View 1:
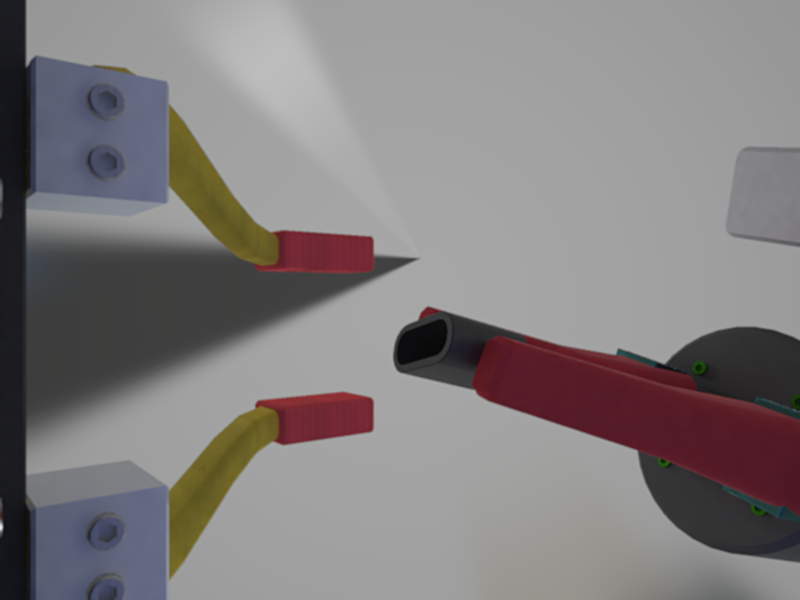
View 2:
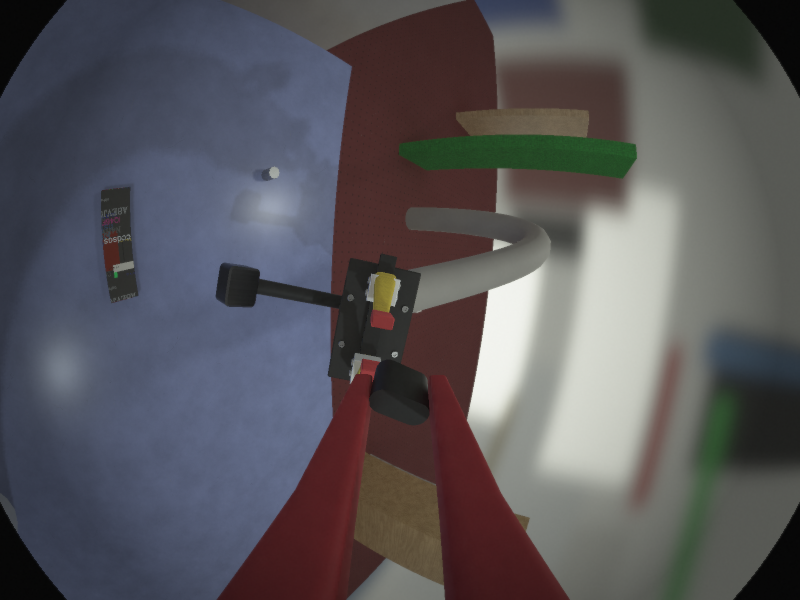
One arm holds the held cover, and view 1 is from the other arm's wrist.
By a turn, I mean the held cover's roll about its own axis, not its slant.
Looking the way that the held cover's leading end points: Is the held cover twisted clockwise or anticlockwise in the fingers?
clockwise
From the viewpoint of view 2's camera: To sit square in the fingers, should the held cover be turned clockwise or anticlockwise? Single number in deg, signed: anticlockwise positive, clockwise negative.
26
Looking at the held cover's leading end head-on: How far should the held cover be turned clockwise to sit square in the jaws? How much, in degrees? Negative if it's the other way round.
26
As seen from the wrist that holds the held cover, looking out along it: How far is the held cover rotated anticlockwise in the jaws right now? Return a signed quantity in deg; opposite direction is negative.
-26
